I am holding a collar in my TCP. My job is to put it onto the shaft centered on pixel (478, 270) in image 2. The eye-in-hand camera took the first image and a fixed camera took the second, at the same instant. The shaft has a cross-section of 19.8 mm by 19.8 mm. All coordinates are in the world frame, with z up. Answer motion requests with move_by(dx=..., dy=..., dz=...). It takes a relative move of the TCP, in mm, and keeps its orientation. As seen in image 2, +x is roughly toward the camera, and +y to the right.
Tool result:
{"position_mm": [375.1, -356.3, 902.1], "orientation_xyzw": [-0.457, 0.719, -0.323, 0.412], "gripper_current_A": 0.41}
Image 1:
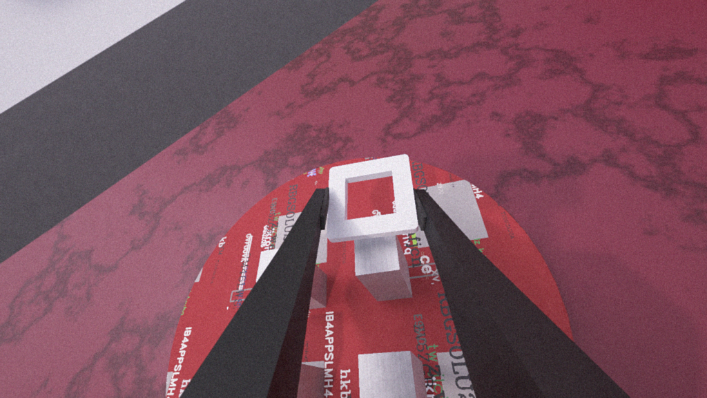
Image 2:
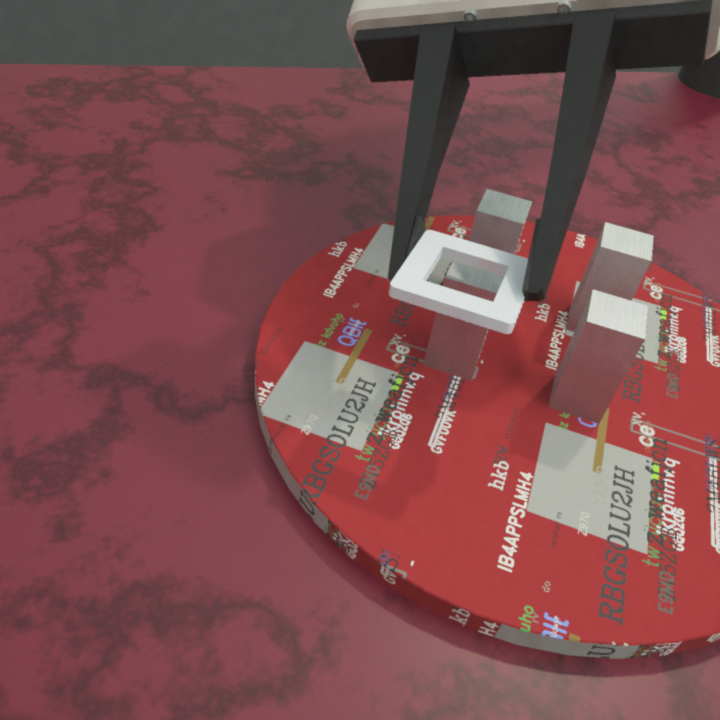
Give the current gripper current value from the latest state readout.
0.41 A
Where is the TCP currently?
[375.1, -356.3, 902.1]
